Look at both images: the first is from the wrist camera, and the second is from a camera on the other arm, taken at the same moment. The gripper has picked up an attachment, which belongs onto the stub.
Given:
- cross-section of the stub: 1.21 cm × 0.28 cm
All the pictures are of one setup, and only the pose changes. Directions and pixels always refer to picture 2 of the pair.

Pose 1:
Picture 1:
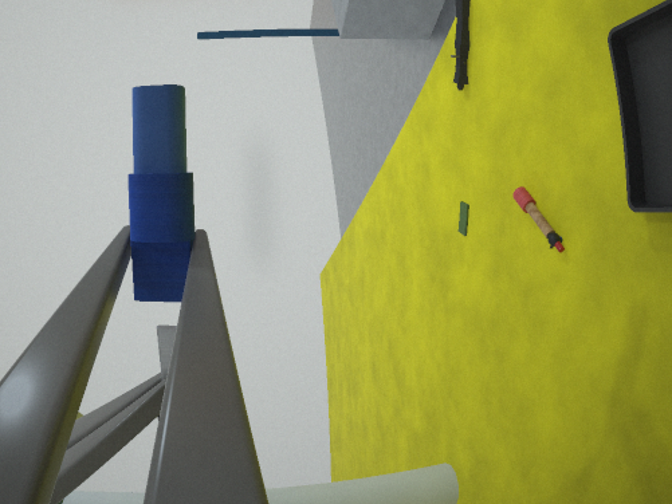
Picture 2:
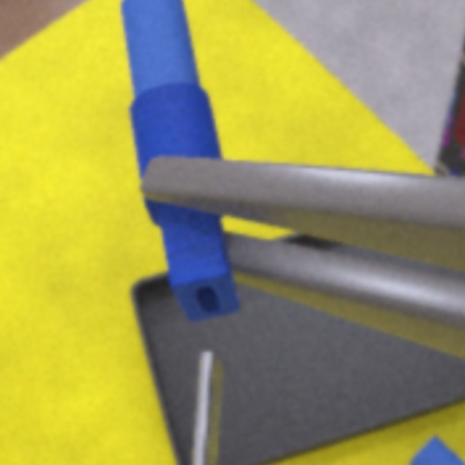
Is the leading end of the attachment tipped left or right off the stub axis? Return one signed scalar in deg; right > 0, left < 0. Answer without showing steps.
15.1

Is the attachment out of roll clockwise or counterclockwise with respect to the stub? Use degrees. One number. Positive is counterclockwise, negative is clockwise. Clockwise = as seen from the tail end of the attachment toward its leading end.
0.0
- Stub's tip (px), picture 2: (212, 362)
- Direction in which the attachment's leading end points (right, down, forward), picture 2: [0.23, 0.92, -0.31]

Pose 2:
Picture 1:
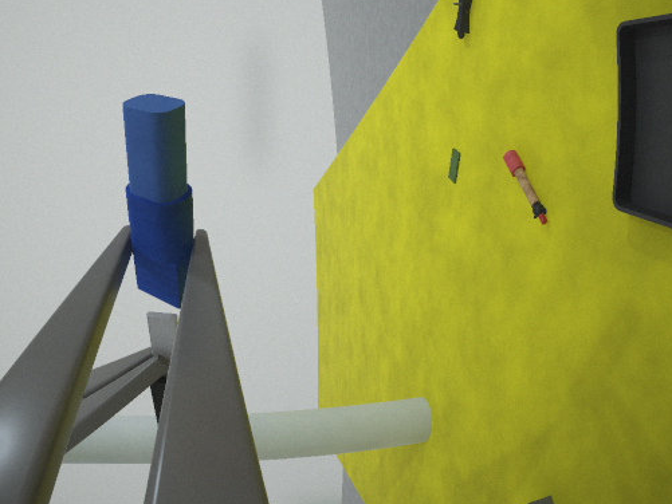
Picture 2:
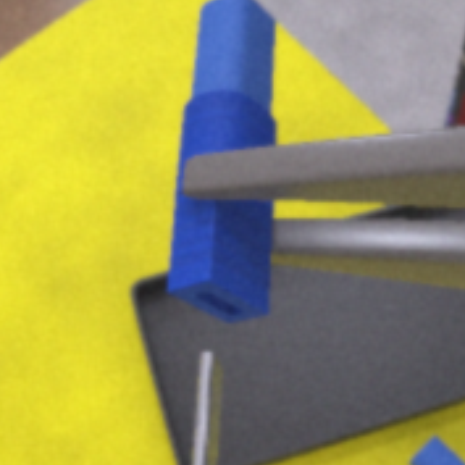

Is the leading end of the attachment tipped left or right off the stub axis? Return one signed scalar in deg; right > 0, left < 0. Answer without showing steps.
1.5

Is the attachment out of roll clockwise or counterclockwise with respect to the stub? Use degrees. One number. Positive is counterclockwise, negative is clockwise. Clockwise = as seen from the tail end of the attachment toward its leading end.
-28.8
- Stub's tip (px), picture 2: (212, 362)
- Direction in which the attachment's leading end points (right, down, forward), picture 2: [0.00, 0.94, -0.35]

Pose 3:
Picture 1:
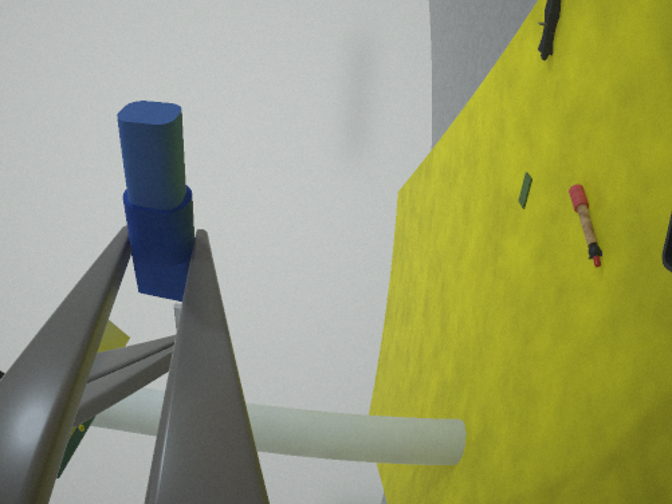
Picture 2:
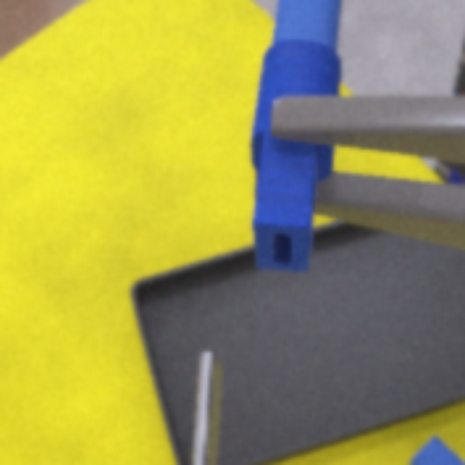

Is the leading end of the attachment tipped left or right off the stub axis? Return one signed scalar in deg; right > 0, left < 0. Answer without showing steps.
-2.8

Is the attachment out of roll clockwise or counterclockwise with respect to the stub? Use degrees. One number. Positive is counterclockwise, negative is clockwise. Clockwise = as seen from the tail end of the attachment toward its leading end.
3.5

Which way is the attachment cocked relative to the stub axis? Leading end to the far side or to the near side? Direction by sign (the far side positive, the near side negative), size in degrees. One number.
-0.2
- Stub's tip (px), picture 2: (212, 362)
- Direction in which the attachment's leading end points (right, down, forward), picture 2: [-0.07, 0.93, -0.36]

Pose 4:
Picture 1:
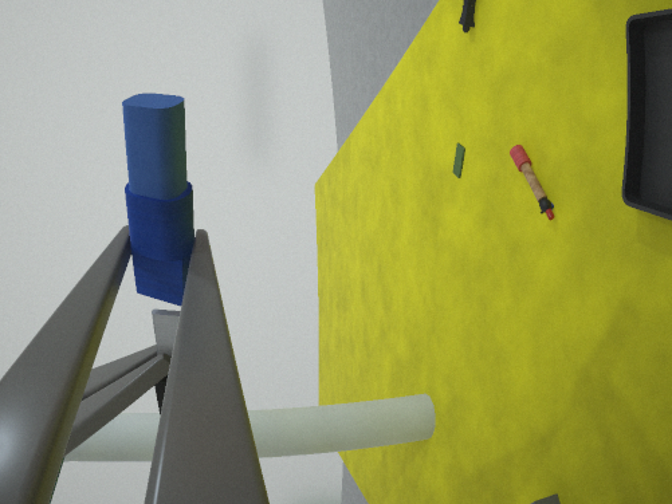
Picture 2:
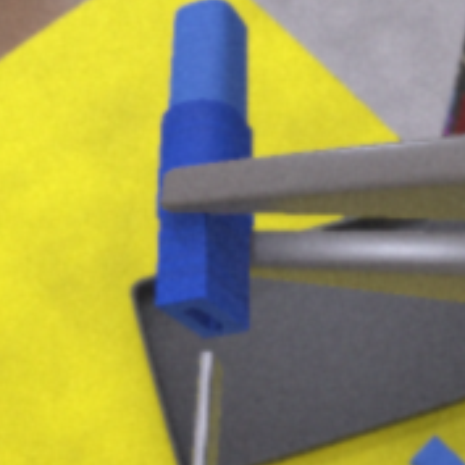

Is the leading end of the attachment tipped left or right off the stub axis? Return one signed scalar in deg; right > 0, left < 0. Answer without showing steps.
4.0

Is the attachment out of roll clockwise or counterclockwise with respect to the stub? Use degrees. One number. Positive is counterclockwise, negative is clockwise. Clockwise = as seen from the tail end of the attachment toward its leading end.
-17.9
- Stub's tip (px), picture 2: (212, 362)
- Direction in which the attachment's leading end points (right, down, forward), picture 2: [0.04, 0.94, -0.34]

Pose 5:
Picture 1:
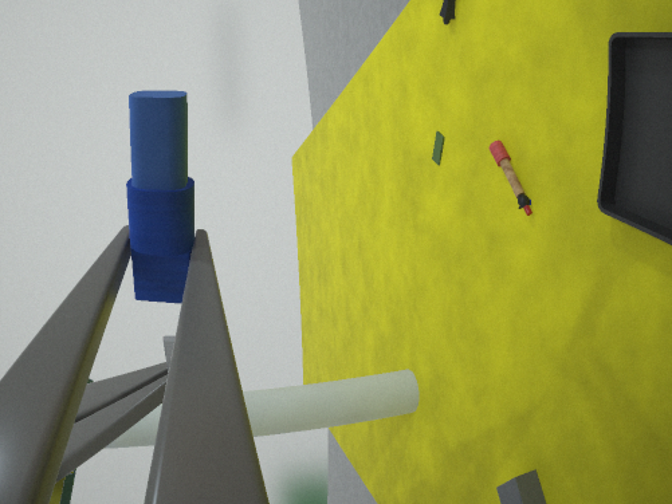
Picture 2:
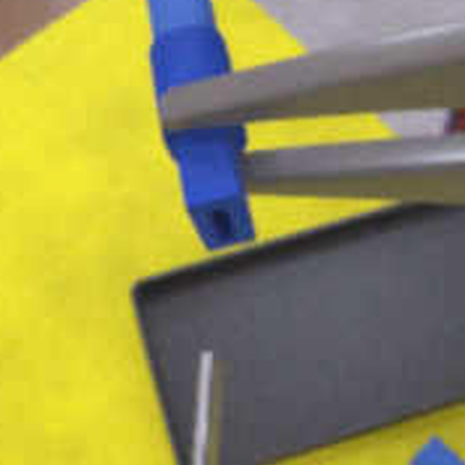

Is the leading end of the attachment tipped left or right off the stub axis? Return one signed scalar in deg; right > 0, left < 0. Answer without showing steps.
14.4

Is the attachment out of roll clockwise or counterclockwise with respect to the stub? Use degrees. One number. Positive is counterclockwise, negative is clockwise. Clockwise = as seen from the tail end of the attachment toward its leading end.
-3.7

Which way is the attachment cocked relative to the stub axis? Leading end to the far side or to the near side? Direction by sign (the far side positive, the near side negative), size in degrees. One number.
-3.1
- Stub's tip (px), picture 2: (212, 362)
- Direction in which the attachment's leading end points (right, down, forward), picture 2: [0.23, 0.91, -0.35]

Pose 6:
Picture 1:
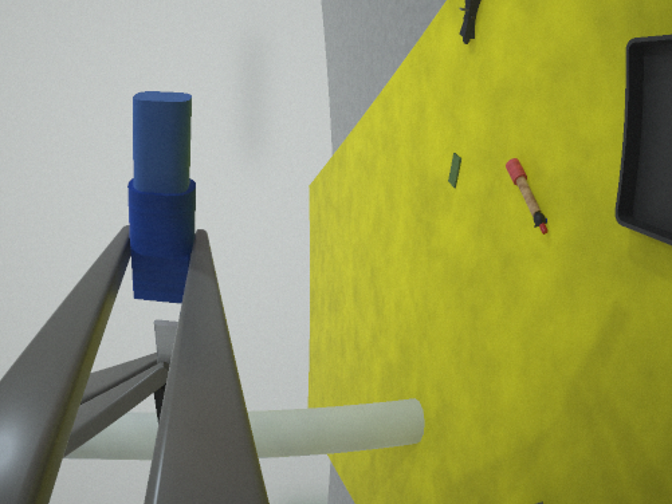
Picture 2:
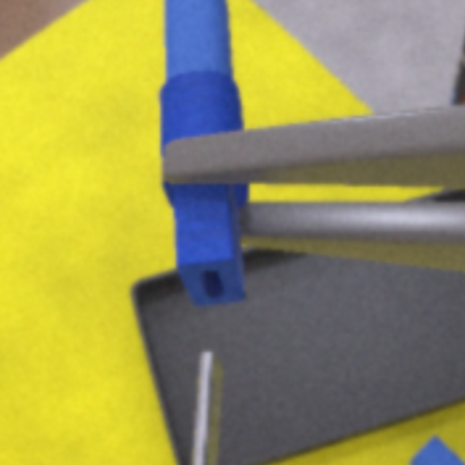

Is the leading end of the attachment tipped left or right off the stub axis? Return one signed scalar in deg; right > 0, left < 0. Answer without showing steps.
8.1

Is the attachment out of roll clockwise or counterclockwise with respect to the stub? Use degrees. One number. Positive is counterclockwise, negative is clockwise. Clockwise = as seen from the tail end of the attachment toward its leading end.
0.0

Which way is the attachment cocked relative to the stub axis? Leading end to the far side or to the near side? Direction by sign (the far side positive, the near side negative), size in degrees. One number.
-1.7
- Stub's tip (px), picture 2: (212, 362)
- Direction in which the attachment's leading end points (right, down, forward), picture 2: [0.12, 0.93, -0.36]
